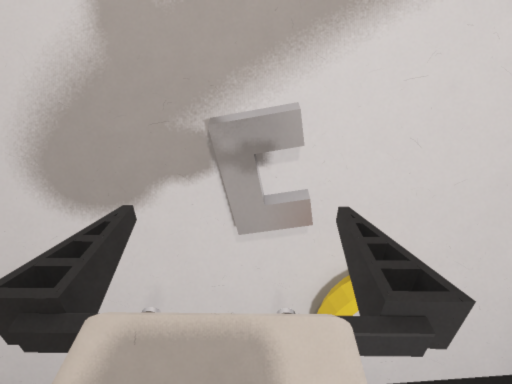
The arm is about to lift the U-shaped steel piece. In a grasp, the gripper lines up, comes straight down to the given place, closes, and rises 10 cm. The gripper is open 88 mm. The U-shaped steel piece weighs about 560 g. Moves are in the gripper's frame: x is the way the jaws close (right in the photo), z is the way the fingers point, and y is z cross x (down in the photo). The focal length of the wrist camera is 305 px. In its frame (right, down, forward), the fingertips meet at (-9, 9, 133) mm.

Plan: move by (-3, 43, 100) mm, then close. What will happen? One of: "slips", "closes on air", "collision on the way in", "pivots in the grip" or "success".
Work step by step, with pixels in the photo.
Open fingertips: (186, 179) and (298, 179)
Their height above the table: 10 mm
Way in: clear.
The fingers overlap it by 5 mm from their tips.
Width at the pads: 29 mm
Once gripped, the pads press on it about 10° from head-on.
Weight: about 560 g
Center of mass: (259, 176), 15 mm horizontally from the middle of where it's gripped
The pads can hold that.
Answer: success

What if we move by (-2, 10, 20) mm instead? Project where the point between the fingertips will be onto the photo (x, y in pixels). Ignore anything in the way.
(235, 205)

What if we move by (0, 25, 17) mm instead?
(239, 230)

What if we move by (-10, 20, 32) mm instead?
(222, 206)

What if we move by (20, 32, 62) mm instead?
(273, 194)

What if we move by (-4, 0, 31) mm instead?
(232, 176)

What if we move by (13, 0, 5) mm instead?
(265, 207)

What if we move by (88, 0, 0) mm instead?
(438, 214)

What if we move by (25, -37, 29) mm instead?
(293, 108)
